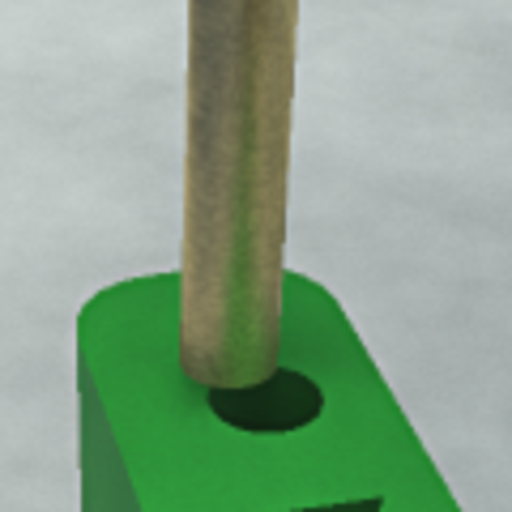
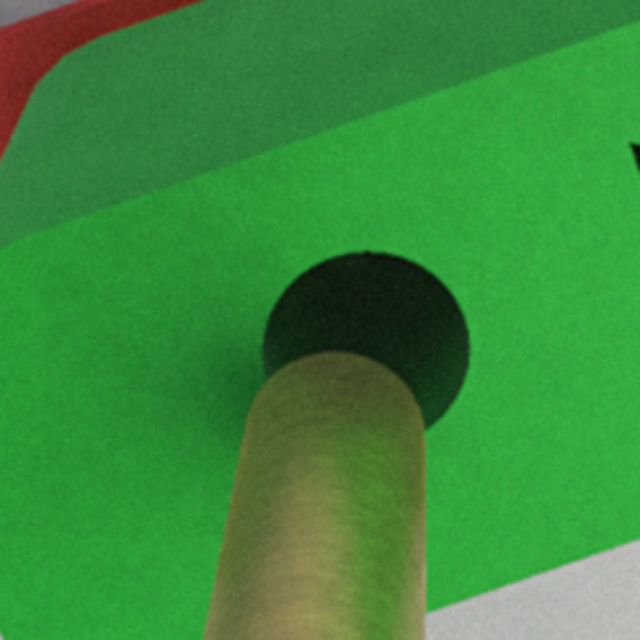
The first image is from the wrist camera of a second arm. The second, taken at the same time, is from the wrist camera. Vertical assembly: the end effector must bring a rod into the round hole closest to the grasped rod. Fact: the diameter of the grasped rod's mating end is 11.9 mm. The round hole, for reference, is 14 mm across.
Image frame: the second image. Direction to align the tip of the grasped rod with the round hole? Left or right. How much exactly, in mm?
Right, 2 mm
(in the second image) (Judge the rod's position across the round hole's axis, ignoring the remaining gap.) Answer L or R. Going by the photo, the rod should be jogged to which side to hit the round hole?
R
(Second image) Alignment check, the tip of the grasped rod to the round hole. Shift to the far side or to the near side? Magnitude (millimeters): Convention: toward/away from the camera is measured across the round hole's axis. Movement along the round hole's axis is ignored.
Near side, 5 mm
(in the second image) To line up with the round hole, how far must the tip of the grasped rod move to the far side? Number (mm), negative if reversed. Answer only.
-5
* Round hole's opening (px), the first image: (265, 398)
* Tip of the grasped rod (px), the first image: (228, 361)
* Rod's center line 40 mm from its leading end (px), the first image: (241, 49)
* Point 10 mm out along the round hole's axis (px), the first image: (268, 329)
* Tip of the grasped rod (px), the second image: (335, 438)
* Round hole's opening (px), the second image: (366, 351)
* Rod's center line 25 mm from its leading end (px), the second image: (319, 597)
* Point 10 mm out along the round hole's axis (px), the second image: (370, 403)
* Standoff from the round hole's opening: 4 mm
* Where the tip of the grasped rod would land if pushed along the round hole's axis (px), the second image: (334, 418)
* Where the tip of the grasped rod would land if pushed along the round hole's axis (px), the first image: (227, 386)
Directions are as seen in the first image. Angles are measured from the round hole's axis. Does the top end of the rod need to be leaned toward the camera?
Yes
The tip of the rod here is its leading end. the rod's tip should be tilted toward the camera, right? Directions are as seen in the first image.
no
